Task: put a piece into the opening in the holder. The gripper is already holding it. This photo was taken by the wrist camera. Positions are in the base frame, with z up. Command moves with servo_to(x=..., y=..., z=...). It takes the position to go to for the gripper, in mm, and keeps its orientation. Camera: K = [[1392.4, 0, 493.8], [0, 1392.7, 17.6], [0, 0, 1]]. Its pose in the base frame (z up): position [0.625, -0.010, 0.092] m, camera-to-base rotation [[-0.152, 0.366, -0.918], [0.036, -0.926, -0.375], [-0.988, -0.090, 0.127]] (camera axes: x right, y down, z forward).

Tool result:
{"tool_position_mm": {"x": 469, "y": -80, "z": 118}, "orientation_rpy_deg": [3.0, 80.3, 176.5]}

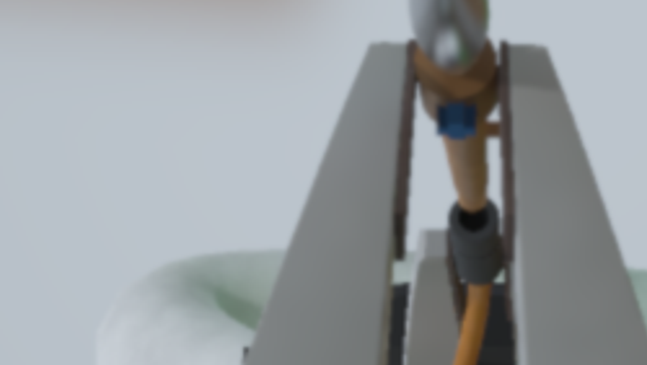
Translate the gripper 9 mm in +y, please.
servo_to(x=469, y=-71, z=118)
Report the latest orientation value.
[3.0, 80.3, 176.5]
